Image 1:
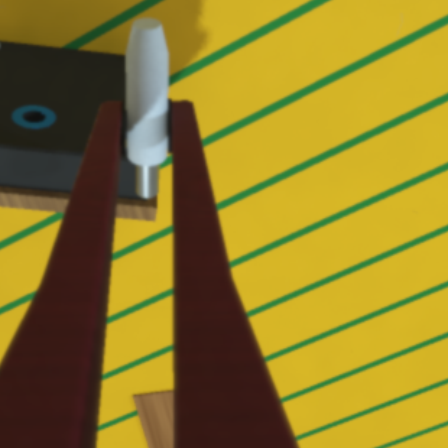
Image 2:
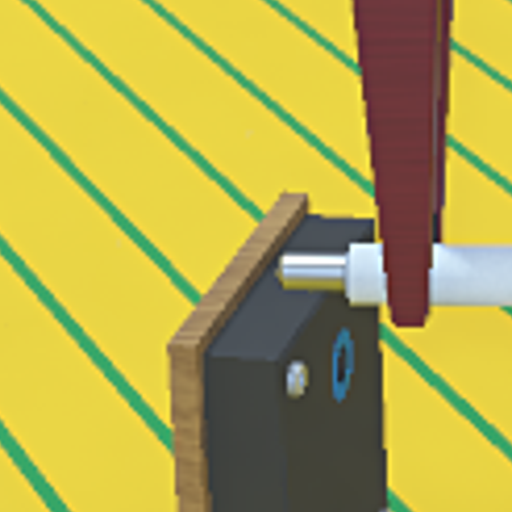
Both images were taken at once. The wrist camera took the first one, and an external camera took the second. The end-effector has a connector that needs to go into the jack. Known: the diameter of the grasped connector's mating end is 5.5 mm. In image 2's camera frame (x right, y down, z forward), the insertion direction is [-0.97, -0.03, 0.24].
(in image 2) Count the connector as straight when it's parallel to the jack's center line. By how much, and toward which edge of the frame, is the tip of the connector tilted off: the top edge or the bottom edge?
3° toward the bottom edge
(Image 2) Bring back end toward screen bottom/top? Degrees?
Toward screen bottom, 3°
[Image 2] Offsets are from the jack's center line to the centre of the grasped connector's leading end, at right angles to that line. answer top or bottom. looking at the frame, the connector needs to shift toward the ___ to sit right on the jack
bottom
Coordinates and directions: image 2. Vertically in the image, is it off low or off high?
High
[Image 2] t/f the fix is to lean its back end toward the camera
true
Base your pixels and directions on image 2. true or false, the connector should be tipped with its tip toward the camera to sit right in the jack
false
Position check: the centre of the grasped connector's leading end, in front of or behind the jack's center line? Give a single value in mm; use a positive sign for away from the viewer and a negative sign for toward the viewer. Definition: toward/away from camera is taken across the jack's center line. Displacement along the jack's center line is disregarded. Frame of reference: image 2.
-40.4
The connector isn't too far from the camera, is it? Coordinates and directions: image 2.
No, it isn't.
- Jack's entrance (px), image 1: [34, 116]
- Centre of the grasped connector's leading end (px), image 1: [147, 193]
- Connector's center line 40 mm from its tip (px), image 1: [147, 39]
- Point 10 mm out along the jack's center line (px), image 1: [35, 83]
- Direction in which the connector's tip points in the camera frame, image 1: [-0.02, 0.85, 0.52]
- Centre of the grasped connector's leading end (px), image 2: [280, 271]
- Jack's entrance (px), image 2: [341, 364]
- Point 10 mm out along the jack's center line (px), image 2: [401, 369]
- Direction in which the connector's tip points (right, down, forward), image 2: [-0.99, 0.00, 0.14]
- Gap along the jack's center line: 0.4 mm
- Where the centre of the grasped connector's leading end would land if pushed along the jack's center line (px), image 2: [277, 271]
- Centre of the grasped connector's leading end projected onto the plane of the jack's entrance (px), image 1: [147, 194]
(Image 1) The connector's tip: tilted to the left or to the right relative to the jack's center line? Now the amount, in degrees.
Right, 6°
